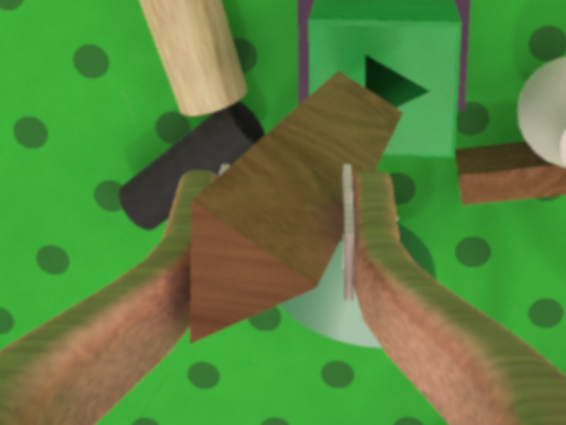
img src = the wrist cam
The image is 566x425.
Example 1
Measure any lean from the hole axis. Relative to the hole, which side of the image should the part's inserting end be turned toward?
Left
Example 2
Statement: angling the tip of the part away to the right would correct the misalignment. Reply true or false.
false
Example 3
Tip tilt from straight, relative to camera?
11° away from the camera.
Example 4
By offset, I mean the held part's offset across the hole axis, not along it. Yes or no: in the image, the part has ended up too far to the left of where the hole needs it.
Yes
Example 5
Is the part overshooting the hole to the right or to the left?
left
